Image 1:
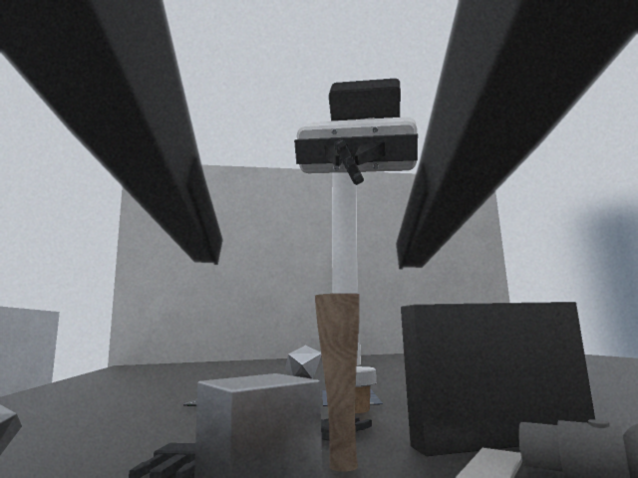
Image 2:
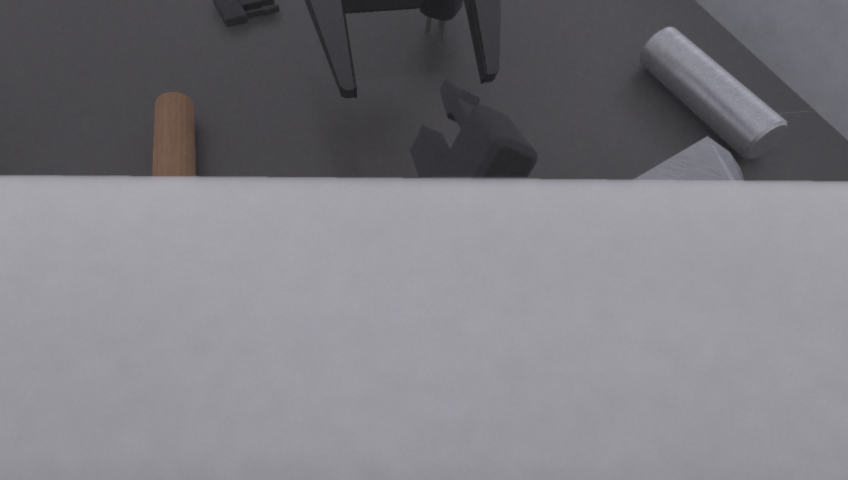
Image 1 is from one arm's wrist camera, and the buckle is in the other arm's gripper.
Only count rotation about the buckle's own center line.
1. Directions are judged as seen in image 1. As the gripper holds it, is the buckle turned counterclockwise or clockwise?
counterclockwise

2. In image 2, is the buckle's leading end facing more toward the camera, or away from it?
away

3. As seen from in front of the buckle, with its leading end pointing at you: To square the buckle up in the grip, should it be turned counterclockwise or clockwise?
clockwise
